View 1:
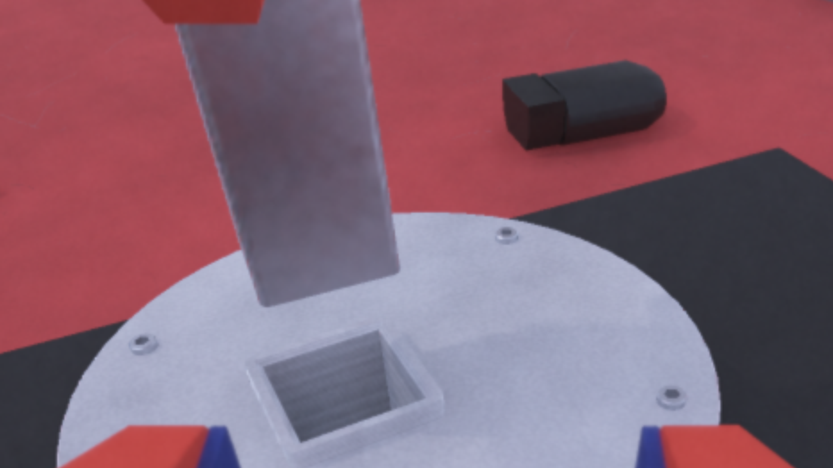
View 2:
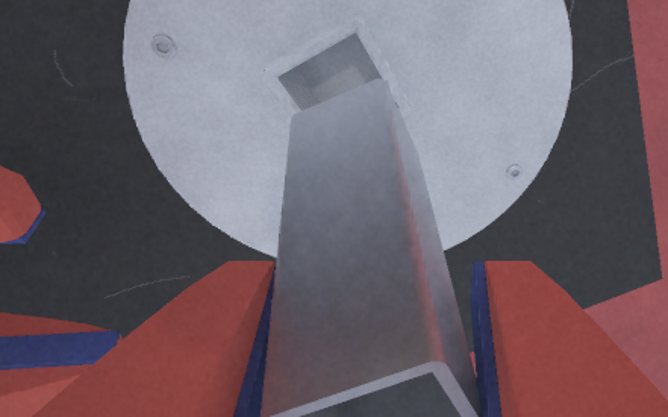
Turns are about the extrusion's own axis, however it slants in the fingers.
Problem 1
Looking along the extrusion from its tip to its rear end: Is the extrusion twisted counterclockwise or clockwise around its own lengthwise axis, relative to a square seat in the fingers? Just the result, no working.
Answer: clockwise

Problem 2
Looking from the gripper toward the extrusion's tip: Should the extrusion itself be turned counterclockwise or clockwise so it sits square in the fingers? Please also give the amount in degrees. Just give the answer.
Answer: clockwise, 20°

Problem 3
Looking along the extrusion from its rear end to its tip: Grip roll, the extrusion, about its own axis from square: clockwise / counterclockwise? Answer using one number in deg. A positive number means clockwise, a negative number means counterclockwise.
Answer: -20
